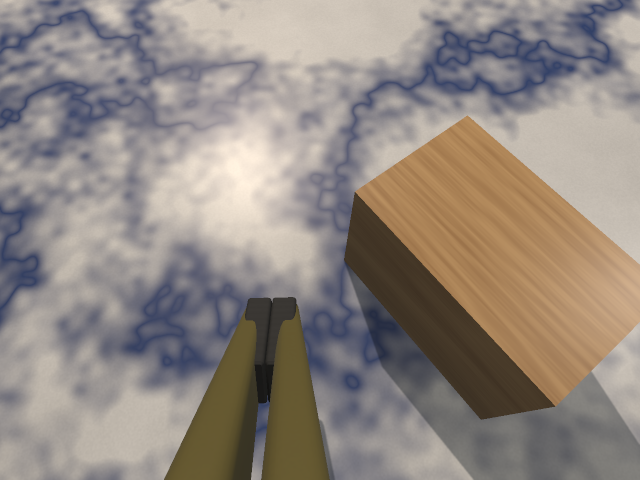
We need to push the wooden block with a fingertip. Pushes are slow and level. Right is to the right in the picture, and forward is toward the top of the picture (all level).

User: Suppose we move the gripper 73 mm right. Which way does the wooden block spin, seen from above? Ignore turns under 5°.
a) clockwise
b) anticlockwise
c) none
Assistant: b

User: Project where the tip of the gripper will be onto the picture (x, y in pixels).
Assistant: (550, 318)

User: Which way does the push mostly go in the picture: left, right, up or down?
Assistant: right

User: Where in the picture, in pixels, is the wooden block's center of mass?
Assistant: (474, 272)

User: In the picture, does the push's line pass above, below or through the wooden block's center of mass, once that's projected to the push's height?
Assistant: Below it
